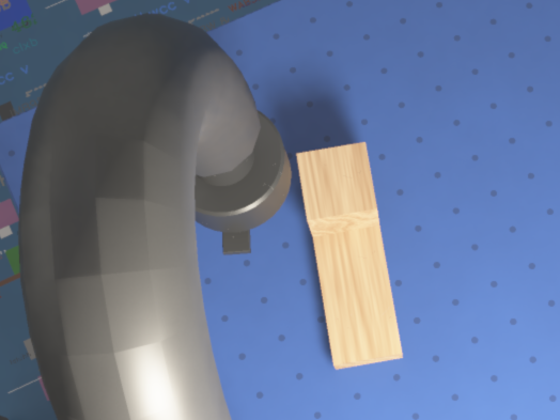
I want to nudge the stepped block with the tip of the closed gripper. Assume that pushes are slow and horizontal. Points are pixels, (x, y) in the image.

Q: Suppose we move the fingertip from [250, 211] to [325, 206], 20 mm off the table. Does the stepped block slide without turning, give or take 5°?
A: No
